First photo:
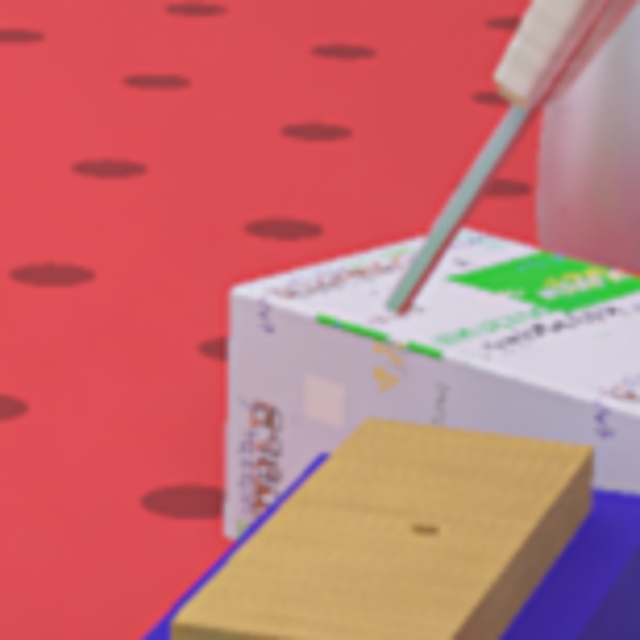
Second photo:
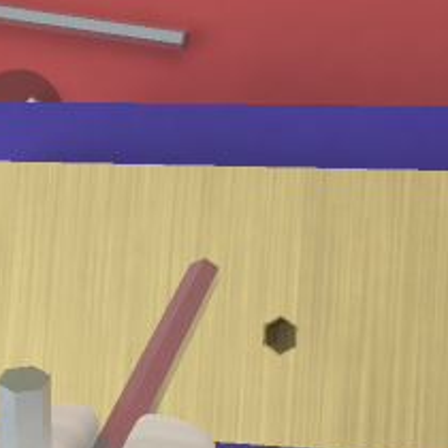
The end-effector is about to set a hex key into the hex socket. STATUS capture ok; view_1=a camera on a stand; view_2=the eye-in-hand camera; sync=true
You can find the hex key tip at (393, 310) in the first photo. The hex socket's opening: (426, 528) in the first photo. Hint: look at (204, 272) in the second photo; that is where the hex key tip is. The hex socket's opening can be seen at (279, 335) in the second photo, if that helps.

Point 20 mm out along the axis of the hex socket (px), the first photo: (433, 371)
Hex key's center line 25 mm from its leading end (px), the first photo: (506, 138)
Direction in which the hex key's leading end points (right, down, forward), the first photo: [-0.52, 0.81, 0.27]
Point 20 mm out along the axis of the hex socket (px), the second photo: (214, 332)
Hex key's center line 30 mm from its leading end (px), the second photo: (117, 445)
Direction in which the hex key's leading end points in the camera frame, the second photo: [0.11, -0.41, 0.90]
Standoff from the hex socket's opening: 26.6 mm
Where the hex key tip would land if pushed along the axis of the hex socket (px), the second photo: (293, 286)
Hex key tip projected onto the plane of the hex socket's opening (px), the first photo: (385, 519)

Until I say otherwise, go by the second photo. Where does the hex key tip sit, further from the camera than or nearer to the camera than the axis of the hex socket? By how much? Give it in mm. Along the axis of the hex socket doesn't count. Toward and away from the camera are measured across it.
Nearer, 0.9 mm

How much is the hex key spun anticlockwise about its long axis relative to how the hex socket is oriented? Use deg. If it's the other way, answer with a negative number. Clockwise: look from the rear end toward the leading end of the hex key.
-7

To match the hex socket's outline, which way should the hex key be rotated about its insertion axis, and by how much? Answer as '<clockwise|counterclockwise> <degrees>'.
counterclockwise 7

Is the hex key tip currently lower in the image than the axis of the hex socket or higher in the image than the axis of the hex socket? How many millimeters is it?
Higher, 5.6 mm

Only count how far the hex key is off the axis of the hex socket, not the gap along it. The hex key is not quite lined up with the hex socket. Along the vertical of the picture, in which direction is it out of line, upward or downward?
Upward

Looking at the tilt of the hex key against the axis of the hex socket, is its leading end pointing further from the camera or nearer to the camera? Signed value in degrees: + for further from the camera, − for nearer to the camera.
11

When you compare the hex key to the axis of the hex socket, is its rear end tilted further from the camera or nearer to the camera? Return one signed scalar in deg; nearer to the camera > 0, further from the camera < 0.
11
